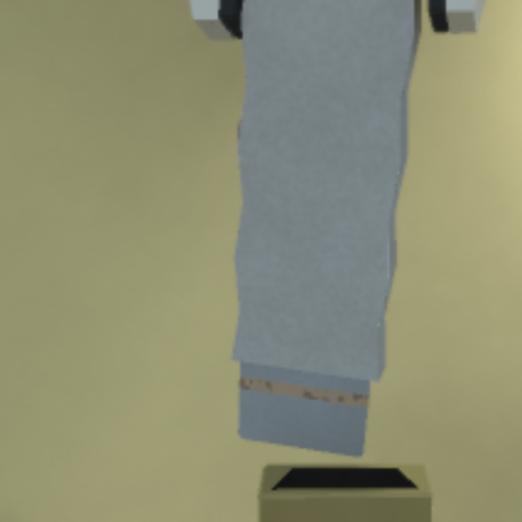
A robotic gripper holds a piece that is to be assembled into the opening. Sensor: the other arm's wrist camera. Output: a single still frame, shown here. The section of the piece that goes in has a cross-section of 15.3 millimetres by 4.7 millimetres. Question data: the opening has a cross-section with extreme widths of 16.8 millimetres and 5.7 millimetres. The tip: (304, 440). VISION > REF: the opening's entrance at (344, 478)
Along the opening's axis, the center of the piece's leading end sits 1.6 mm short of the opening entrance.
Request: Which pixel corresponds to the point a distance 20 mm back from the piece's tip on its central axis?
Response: (315, 280)
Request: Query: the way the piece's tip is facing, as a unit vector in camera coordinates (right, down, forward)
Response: [-0.07, 0.89, 0.45]
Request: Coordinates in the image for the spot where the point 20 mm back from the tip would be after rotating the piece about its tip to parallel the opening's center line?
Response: (300, 277)
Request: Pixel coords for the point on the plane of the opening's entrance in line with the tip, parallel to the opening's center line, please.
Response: (304, 452)
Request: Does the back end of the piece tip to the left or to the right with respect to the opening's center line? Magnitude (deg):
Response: Right, 4.6°
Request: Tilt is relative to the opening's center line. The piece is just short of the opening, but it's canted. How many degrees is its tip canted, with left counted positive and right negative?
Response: +4.6°
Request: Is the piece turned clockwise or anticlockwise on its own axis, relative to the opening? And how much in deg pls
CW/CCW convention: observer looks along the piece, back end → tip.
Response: Clockwise, 11.1°
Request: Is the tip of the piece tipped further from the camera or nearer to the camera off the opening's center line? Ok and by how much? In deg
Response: Further, 3.4°
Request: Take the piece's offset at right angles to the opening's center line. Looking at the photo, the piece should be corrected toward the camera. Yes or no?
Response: Yes
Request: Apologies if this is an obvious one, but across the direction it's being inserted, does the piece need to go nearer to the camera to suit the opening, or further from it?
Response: nearer
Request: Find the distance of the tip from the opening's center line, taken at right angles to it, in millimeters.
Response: 8.8 mm
